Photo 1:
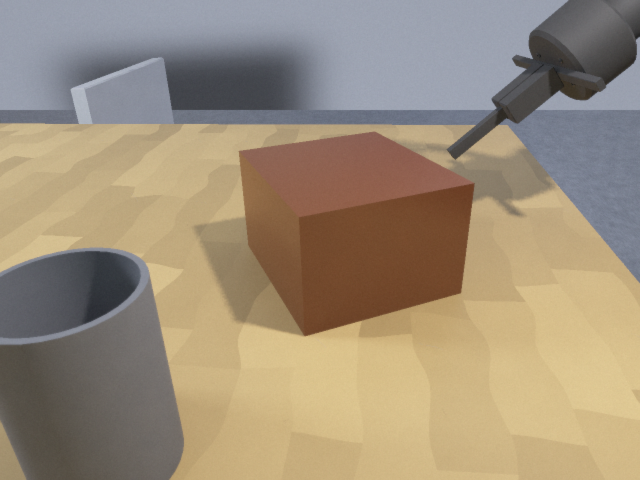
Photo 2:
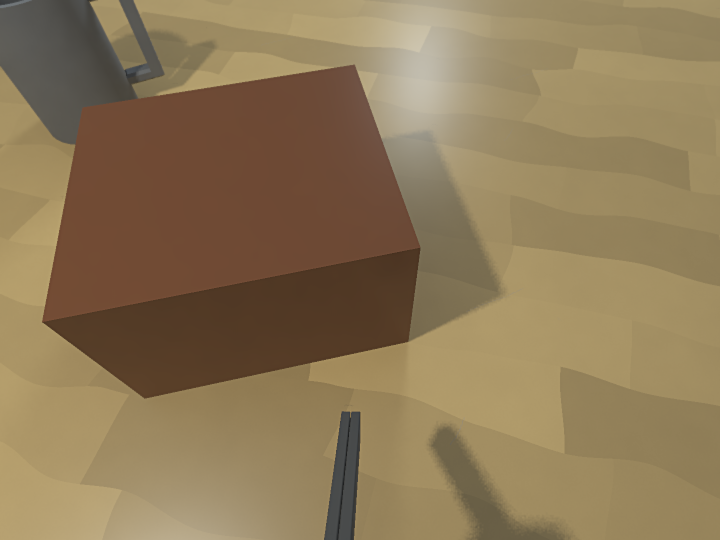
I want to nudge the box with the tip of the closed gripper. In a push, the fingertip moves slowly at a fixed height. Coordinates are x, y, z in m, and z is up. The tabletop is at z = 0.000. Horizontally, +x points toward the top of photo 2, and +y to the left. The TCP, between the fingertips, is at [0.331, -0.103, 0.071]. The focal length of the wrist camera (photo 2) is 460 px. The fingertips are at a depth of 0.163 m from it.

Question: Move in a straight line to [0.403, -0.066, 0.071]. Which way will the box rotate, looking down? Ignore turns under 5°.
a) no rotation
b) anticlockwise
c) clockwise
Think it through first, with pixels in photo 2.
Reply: The push goes from [351, 424] to [270, 259].
In photo 2, it goes mostly up.
The center of mass is at [251, 229]. Projected to the push's height, it's at [239, 195].
The push's line passes through the center of mass.
Pushing up, through the center of mass, slides it with almost no turn.
Answer: a
